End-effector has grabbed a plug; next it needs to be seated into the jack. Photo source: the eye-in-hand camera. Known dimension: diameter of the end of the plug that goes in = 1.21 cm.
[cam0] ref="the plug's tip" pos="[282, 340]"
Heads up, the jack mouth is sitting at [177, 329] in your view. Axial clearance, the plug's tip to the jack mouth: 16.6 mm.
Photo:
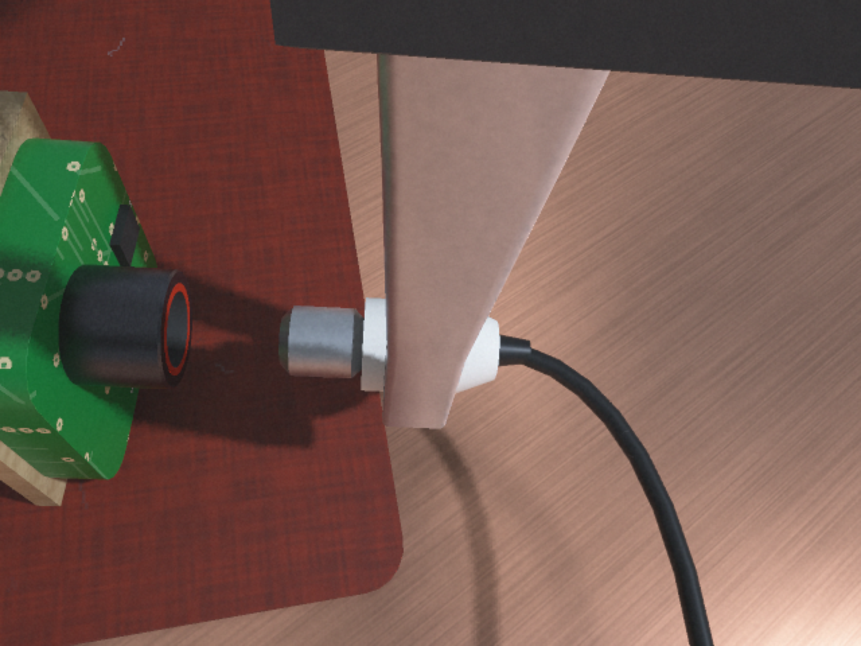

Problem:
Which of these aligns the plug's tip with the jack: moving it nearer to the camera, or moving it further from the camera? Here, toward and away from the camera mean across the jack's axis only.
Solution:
nearer
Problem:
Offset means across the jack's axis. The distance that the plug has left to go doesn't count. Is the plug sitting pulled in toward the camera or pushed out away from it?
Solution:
Pushed out away from the camera, 4.0 mm.
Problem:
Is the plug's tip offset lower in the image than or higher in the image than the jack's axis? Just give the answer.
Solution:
lower
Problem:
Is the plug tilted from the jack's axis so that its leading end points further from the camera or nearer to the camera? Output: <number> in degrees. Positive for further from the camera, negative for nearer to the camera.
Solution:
0
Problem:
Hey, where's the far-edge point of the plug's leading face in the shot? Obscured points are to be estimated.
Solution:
[285, 340]
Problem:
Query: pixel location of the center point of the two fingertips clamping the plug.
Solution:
[415, 351]
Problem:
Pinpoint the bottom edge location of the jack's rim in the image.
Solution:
[175, 367]
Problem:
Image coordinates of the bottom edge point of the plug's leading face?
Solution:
[280, 364]
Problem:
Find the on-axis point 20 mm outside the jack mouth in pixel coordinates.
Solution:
[299, 335]
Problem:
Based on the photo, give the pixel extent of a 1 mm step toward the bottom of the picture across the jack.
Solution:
6.1
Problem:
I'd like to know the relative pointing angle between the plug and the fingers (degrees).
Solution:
90 degrees
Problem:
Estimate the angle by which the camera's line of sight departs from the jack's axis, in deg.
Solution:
75 degrees
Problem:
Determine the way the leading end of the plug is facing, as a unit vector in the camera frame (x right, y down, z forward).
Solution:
[-1.00, -0.05, -0.06]
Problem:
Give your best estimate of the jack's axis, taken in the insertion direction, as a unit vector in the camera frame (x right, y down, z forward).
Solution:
[-1.00, -0.05, -0.06]
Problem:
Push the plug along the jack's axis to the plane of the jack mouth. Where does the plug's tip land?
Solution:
[183, 335]
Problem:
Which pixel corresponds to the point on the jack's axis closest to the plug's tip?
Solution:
[279, 334]
